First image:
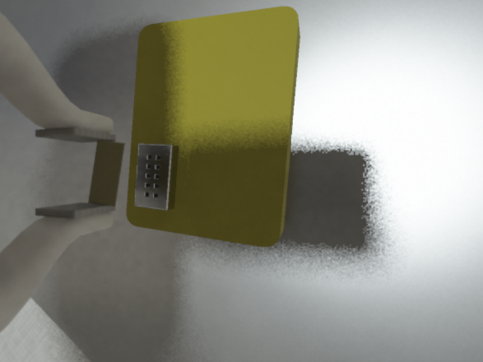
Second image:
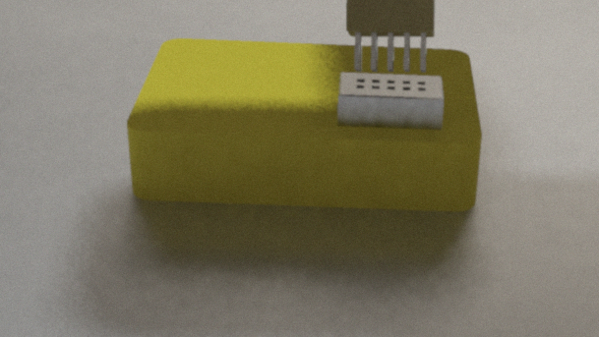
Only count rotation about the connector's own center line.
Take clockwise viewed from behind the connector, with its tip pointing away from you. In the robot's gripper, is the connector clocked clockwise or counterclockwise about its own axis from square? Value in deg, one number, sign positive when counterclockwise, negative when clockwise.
-9
